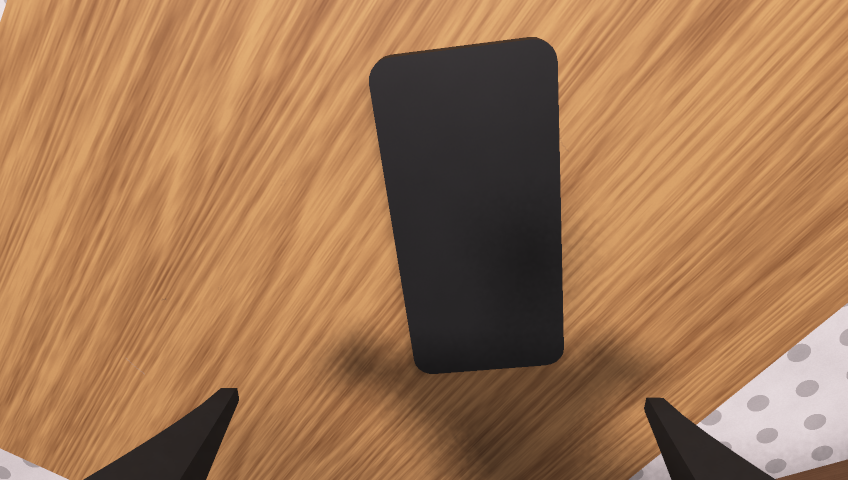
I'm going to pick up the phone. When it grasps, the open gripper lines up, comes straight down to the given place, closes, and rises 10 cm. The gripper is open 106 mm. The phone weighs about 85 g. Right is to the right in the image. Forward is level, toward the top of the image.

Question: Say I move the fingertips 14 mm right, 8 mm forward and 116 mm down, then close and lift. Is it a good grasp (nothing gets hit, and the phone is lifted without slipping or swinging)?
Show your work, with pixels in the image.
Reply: Open fingertips: (355, 204) and (595, 207)
Their height above the table: 6 mm
Way in: clear.
The fingers overlap it by 4 mm from their tips.
Width at the pads: 75 mm
Once gripped, the pads press on it about 5° from head-on.
Weight: about 85 g
Center of mass: (476, 226), 10 mm horizontally from the middle of where it's gripped
The pads can hold that.
Answer: Yes

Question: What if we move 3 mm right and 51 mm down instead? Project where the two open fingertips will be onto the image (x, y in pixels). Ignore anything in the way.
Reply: (297, 293) and (605, 298)
